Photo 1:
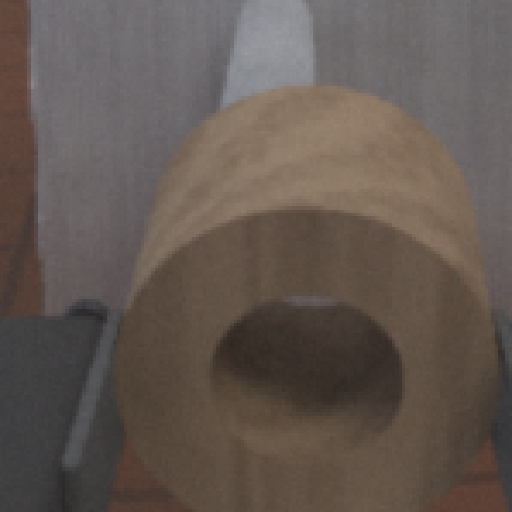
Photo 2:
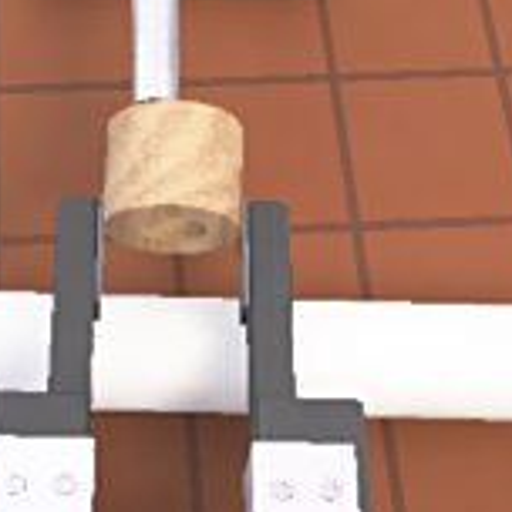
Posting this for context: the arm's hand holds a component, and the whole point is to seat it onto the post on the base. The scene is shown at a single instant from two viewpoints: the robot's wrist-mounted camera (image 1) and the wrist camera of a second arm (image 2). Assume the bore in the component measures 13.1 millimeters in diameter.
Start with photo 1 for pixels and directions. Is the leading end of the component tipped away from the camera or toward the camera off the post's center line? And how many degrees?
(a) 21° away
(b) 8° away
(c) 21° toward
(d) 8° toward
d
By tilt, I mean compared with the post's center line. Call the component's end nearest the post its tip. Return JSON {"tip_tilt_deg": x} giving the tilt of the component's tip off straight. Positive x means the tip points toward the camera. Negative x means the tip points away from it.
{"tip_tilt_deg": 8}
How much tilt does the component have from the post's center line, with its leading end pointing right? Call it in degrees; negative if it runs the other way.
1
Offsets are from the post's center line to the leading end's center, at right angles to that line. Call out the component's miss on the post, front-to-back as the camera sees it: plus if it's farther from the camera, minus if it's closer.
+2.5 mm
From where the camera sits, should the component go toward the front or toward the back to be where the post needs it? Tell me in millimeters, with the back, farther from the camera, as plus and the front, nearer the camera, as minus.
-2.5 mm
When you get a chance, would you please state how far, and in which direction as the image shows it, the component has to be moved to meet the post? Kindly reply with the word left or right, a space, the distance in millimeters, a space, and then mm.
left 4.3 mm
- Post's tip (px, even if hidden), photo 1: (260, 192)
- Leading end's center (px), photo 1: (312, 233)
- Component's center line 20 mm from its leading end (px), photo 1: (307, 373)
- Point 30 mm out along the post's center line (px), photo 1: (245, 347)
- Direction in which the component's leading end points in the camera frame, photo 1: [0.02, -0.31, 0.95]
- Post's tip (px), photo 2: (154, 110)
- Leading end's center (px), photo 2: (175, 128)
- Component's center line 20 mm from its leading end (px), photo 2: (172, 225)
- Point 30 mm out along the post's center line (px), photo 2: (152, 248)
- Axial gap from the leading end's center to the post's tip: 2.3 mm
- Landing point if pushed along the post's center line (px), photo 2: (175, 118)
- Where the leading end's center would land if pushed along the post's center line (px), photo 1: (312, 224)
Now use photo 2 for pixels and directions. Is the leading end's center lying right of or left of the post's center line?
Right
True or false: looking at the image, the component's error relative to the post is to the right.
True
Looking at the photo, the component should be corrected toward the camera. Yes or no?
Yes
